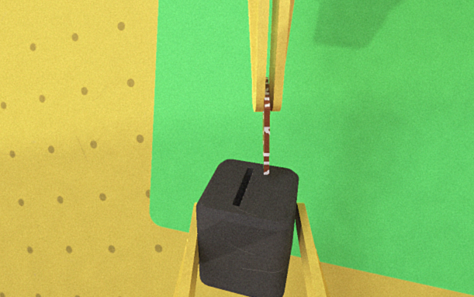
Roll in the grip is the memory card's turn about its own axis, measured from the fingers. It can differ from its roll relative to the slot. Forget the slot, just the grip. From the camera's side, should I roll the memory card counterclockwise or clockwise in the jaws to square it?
counterclockwise
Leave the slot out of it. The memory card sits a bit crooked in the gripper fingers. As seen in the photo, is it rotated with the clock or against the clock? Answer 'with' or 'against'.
with
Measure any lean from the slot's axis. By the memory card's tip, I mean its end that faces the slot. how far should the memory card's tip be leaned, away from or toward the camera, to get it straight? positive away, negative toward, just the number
-7°
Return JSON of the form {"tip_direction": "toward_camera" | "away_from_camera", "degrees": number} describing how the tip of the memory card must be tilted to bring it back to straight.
{"tip_direction": "toward_camera", "degrees": 7}
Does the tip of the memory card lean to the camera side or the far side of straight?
It leans to the far side, by 7°.
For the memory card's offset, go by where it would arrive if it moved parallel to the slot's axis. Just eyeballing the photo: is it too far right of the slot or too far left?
It's too far right.
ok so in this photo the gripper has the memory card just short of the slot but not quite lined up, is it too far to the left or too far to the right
too far to the right
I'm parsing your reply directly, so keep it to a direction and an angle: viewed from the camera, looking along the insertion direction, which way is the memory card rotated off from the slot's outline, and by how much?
counterclockwise 13°
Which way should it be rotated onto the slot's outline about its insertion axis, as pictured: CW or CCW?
CW
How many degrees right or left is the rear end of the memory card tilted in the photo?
2° left.
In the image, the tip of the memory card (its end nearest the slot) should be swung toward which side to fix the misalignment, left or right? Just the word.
left
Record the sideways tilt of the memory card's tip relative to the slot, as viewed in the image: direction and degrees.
Right, 2°
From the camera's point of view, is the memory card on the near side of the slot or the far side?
The far side.
